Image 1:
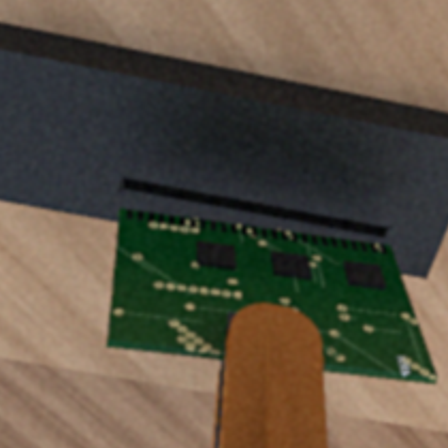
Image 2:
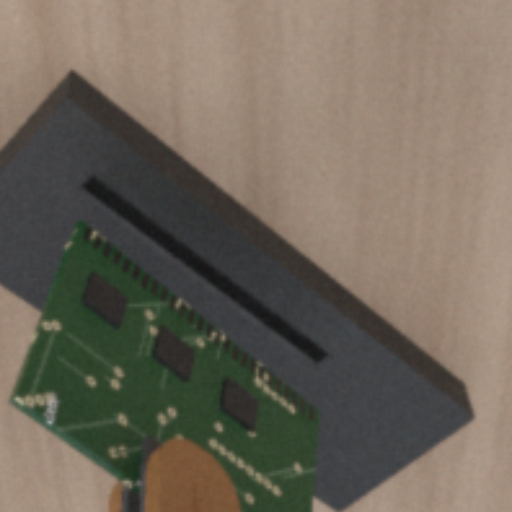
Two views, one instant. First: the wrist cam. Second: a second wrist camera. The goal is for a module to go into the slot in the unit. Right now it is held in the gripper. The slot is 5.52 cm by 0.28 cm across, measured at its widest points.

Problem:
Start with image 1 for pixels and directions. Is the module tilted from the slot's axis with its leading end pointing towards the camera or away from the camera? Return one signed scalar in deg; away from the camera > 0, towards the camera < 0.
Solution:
7

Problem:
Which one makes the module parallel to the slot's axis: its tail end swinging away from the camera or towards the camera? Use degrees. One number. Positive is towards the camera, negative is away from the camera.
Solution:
-7

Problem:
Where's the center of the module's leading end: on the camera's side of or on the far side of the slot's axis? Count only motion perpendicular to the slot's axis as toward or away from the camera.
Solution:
Camera's side

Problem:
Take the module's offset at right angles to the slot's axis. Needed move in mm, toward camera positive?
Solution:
-2.6 mm

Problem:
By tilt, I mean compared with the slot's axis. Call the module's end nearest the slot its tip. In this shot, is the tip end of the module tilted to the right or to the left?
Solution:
It's tilted to the left.

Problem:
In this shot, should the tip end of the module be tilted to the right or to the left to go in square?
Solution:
It should be tilted to the right.
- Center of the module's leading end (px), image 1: [257, 229]
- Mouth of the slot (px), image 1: [256, 210]
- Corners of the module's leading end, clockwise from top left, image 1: [123, 207], [387, 244], [385, 250], [122, 214]
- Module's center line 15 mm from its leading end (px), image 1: [263, 272]
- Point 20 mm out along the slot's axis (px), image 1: [253, 274]
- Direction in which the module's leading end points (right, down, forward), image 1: [-0.07, -0.52, 0.85]
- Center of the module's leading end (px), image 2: [203, 321]
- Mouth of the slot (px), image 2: [212, 278]
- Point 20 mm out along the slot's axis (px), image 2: [215, 351]
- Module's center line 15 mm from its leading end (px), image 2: [190, 383]
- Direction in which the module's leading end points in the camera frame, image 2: [0.16, -0.66, 0.74]
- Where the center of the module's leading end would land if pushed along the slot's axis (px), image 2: [202, 287]
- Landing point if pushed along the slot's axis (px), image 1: [259, 200]
